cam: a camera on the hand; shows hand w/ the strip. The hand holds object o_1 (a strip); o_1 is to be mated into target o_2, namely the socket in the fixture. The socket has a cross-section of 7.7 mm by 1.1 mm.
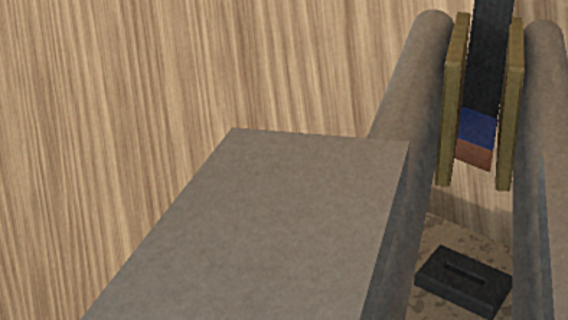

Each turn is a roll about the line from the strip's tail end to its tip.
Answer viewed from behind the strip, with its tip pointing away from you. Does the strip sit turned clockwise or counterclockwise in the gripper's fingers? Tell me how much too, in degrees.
25° clockwise

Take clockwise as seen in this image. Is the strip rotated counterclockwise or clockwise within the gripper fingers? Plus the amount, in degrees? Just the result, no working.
25° clockwise

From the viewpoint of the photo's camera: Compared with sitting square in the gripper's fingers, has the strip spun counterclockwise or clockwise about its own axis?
clockwise
